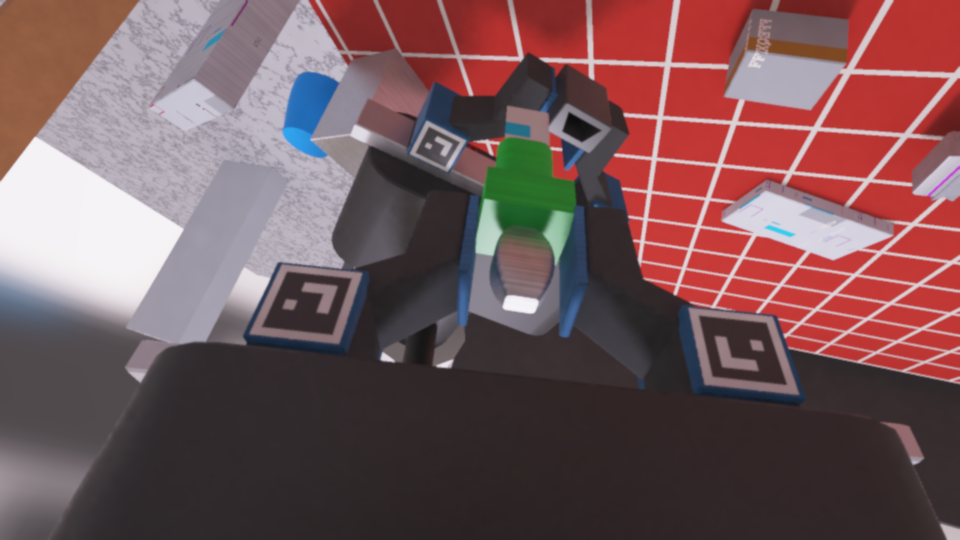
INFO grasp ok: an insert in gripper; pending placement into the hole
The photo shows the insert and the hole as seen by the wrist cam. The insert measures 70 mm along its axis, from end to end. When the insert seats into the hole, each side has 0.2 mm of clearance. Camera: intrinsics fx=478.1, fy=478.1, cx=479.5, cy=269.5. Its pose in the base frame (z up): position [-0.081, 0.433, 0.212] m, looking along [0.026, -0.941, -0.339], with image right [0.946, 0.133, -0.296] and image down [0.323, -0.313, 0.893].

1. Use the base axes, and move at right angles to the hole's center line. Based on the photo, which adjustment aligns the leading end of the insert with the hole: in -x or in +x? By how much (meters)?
+x, 0.0183 m
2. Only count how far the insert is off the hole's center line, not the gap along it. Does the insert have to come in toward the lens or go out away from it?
out
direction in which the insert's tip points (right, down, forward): [0.08, -0.75, 0.65]
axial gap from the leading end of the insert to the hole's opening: 0.0067 m
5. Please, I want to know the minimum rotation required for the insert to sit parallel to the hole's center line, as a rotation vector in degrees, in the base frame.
[2, -1, 0]
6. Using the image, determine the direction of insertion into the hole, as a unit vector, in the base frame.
[-0.14, -0.34, -0.93]
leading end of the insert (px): (525, 118)
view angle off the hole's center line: 34.4°
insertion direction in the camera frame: [0.10, -0.77, 0.63]
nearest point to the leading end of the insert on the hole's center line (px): (579, 141)
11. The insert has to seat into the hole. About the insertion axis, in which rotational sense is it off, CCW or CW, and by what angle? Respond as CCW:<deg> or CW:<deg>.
CCW:19.7
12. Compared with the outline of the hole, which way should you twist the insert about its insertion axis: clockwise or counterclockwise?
Twist it clockwise.
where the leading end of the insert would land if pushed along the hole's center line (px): (526, 106)
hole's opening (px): (578, 129)
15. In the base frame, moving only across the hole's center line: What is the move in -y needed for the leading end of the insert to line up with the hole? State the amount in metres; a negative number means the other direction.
+0.0037
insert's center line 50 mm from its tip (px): (522, 235)
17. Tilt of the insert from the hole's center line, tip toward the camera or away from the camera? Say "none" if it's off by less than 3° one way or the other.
none
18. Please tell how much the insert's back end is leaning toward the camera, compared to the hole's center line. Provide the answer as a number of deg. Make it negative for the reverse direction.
+1.4
